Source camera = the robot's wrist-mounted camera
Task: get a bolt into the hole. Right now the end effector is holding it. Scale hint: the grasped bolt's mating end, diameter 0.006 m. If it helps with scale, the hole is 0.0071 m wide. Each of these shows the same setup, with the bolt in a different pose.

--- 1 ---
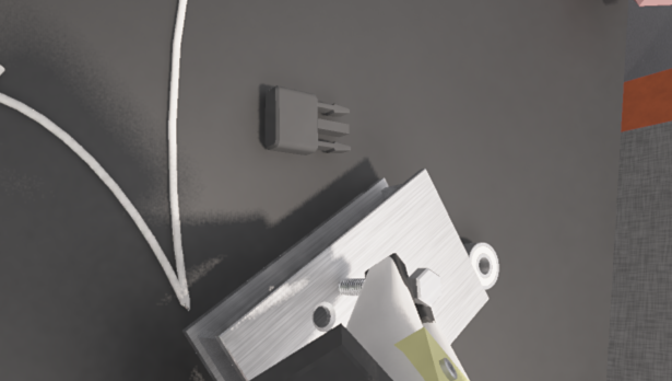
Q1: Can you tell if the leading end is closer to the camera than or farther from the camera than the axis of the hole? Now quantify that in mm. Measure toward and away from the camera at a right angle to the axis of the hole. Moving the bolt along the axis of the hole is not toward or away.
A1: 7.9 mm farther
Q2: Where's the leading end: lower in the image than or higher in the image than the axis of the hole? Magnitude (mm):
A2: 9.7 mm higher
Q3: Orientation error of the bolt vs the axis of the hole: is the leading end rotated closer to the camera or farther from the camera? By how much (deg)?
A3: 0 degrees

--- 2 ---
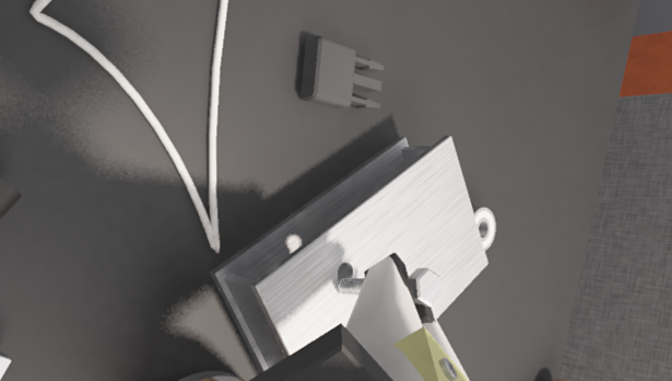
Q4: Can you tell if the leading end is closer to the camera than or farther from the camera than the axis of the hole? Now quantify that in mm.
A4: 1.1 mm closer
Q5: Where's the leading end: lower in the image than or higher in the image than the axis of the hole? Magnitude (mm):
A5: 4.8 mm lower
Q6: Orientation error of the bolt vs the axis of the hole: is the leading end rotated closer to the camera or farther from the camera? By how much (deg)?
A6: 7 degrees farther

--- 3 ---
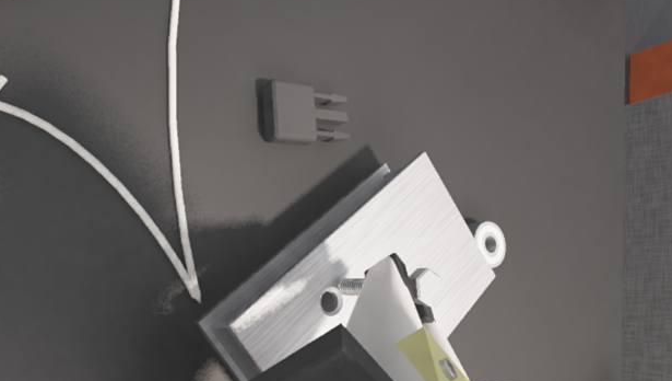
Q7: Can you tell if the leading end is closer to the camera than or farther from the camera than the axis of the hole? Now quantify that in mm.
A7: 4.4 mm farther
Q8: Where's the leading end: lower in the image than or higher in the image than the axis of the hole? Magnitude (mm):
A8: 4.7 mm higher
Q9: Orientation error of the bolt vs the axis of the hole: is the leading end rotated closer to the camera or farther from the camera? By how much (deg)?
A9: 2 degrees closer

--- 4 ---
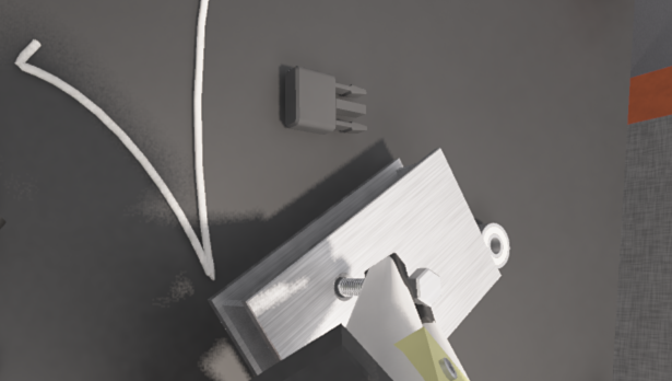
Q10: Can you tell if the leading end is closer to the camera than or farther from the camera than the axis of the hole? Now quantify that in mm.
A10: 0.0 mm
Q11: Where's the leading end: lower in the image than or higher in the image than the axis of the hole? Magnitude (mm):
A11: 0.0 mm
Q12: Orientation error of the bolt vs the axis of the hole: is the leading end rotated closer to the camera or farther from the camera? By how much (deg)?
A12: 0 degrees

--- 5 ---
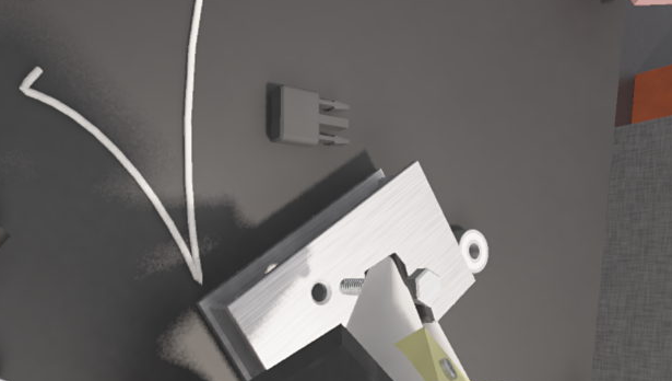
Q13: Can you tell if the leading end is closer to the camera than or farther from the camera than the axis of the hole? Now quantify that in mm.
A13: 2.6 mm closer
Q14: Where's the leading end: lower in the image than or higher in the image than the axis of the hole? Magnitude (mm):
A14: 2.2 mm higher
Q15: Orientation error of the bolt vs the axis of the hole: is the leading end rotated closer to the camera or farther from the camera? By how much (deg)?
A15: 0 degrees

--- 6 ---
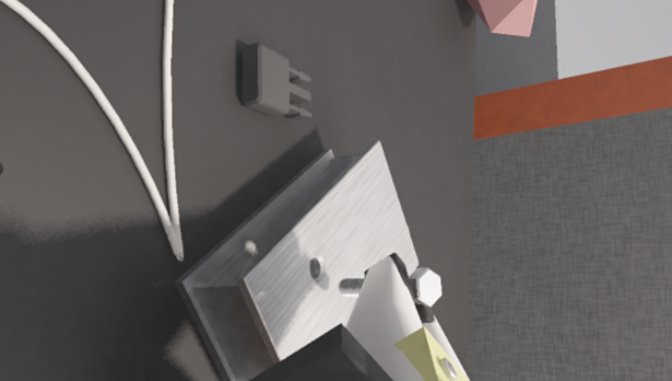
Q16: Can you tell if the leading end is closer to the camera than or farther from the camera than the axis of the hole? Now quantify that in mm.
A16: 6.2 mm farther
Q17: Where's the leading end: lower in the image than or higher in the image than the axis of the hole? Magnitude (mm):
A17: 6.7 mm lower
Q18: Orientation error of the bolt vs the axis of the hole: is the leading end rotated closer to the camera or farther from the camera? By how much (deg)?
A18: 22 degrees farther
